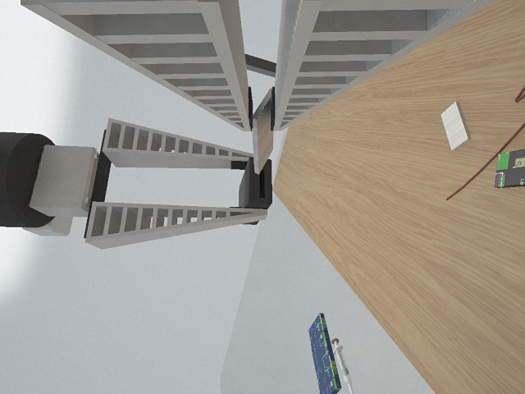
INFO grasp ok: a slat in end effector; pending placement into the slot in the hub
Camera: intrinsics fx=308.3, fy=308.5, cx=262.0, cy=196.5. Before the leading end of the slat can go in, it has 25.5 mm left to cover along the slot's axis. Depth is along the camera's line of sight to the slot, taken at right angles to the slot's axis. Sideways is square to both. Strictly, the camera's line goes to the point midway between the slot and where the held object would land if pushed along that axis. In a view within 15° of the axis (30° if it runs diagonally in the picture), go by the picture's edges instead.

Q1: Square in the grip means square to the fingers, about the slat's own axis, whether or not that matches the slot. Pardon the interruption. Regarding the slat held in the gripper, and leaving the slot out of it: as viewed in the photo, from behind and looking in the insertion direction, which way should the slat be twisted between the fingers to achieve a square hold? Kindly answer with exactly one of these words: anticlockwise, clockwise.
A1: anticlockwise

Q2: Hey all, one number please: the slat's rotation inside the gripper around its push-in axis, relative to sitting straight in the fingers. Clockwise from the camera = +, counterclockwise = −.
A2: 27°

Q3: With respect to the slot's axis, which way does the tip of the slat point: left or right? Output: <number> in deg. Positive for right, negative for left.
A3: 13

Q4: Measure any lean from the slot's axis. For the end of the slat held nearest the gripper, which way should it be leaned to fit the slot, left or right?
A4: right

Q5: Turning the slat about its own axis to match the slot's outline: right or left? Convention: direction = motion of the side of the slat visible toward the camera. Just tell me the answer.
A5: Right

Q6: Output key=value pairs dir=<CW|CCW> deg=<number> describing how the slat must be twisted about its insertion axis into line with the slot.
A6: dir=CCW deg=27

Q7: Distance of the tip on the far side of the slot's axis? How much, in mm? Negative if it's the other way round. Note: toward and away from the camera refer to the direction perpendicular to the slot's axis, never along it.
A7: 3.7

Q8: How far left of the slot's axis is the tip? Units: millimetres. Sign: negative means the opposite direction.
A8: 5.6

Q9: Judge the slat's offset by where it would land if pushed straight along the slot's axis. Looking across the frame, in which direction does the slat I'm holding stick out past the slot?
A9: To the left.

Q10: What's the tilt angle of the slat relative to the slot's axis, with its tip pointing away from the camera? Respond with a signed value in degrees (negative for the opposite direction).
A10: -1

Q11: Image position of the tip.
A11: [264, 161]

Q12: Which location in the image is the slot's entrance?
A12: [262, 183]

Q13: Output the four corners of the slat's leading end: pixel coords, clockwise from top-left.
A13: [269, 148], [273, 149], [258, 174], [254, 172]

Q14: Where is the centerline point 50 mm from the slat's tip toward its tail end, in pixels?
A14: [263, 108]

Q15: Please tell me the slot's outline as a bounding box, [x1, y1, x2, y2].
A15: [259, 169, 264, 198]

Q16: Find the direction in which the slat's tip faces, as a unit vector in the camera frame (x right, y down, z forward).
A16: [0.01, 0.43, 0.90]

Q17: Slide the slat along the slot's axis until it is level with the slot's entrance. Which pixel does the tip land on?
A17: [257, 176]
